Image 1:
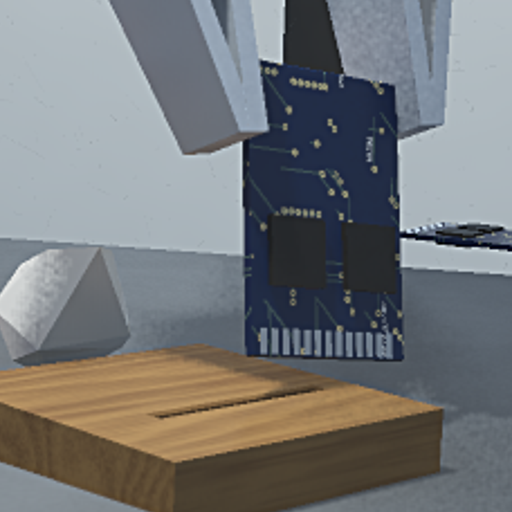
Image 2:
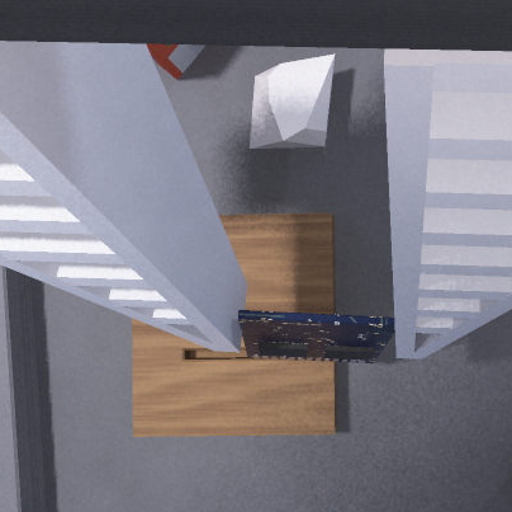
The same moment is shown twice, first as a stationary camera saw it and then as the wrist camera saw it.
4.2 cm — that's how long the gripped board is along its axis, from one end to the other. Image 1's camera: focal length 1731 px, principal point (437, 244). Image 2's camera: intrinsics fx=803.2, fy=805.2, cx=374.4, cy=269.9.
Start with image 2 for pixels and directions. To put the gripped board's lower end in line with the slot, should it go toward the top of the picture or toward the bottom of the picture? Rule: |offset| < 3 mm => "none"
none
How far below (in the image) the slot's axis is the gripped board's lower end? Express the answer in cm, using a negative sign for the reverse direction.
0.03
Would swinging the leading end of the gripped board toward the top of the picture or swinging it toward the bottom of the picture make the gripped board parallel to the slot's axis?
Up
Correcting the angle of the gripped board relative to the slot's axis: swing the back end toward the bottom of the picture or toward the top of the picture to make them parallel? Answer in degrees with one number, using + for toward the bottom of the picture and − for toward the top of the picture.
14
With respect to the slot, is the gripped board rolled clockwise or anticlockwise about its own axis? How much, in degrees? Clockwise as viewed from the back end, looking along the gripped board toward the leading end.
3 degrees clockwise
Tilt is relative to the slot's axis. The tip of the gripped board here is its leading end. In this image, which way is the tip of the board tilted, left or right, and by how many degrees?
Left, 8 degrees
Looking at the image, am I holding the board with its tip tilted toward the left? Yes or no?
Yes
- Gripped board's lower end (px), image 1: (327, 359)
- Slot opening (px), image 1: (240, 401)
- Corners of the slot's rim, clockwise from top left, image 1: (149, 414), (312, 386), (323, 389), (160, 417)
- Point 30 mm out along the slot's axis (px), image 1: (249, 185)
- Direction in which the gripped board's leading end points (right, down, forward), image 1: [0.03, 0.99, -0.13]
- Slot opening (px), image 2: (245, 354)
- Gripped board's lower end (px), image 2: (311, 357)
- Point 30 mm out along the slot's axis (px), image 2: (217, 366)
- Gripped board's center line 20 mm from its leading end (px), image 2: (314, 341)
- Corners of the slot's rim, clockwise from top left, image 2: (183, 350), (308, 348), (308, 358), (183, 360)
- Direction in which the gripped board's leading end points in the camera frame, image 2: [-0.11, 0.27, 0.96]
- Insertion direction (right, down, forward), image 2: [0.03, 0.03, 1.00]
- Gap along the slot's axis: 0.42 cm
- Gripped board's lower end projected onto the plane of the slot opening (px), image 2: (313, 355)
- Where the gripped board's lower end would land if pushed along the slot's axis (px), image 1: (326, 387)
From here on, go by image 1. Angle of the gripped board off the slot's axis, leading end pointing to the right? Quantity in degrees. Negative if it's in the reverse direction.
4
